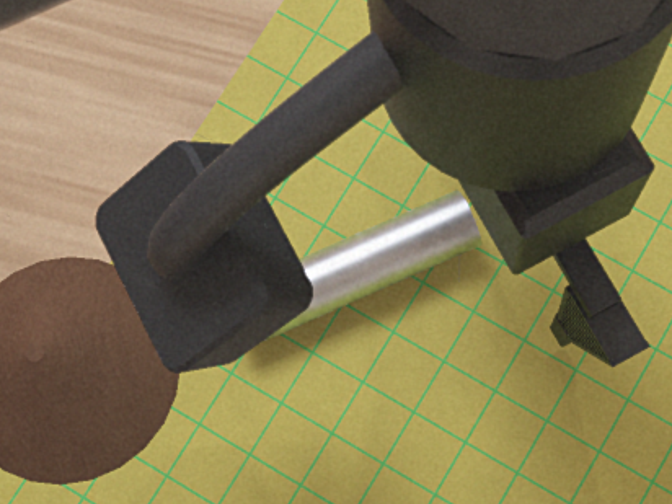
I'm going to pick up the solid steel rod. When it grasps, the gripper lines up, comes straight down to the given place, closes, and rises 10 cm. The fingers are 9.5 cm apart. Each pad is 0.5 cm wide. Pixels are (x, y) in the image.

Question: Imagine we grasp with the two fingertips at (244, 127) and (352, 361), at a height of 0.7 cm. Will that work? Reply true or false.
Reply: true
